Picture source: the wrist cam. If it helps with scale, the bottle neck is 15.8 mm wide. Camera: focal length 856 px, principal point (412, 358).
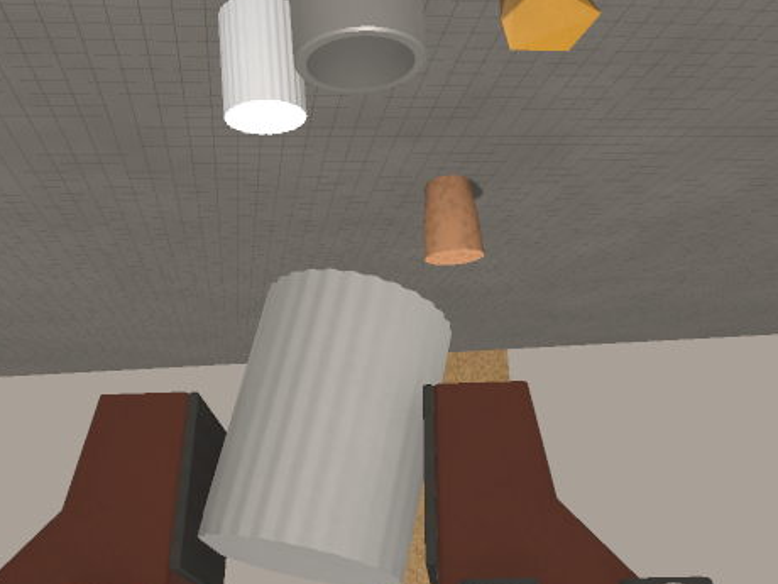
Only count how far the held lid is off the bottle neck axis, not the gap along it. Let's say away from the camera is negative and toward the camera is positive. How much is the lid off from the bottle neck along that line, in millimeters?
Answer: -0.9 mm
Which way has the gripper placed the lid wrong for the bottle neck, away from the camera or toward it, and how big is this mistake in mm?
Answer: Away from the camera, 0.9 mm.
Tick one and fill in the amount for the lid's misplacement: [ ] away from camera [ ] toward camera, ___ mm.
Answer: Away from camera, 0.9 mm
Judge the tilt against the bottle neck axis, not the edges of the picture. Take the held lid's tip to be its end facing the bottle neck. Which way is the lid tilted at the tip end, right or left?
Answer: Right
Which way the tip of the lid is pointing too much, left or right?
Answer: It points too much to the right.
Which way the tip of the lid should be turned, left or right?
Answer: It should be turned to the left.
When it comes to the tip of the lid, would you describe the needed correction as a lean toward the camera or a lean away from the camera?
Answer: Toward
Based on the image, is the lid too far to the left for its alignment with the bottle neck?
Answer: Yes
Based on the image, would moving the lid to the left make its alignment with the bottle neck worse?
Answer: Yes
